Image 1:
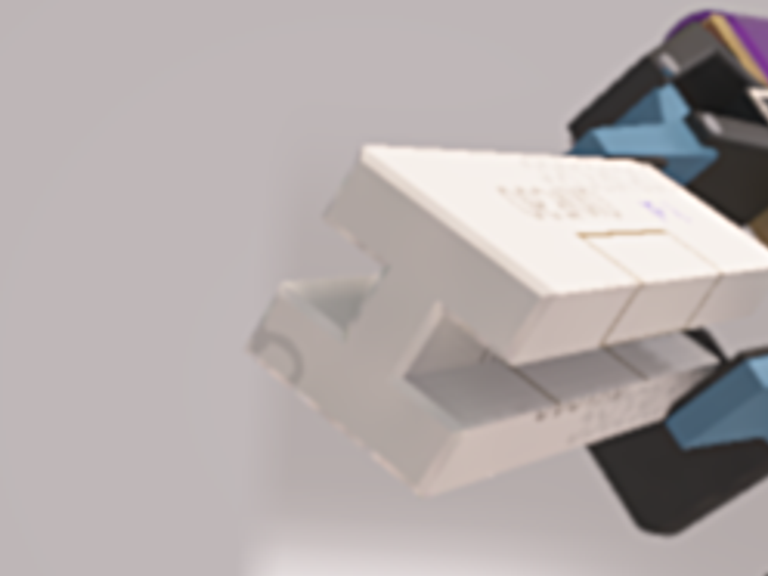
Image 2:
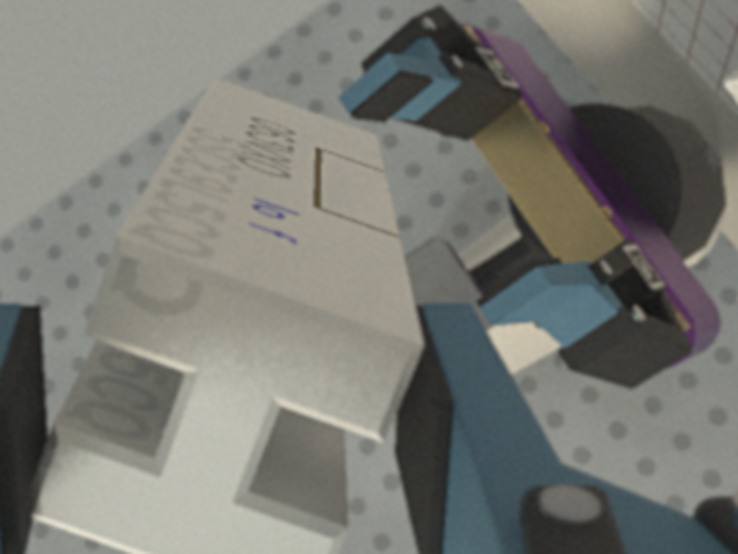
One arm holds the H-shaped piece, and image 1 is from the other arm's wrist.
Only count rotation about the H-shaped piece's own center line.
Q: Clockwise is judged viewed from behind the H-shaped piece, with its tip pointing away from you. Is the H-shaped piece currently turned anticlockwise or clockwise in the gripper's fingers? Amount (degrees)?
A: 19.0° clockwise
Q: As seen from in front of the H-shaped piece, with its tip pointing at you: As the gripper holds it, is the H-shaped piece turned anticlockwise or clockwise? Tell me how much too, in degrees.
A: 19.0° anticlockwise
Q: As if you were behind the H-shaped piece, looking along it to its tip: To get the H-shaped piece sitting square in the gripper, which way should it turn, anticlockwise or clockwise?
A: anticlockwise
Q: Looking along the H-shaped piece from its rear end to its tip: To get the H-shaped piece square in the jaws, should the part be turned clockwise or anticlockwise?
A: anticlockwise
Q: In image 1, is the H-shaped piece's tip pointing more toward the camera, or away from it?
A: toward
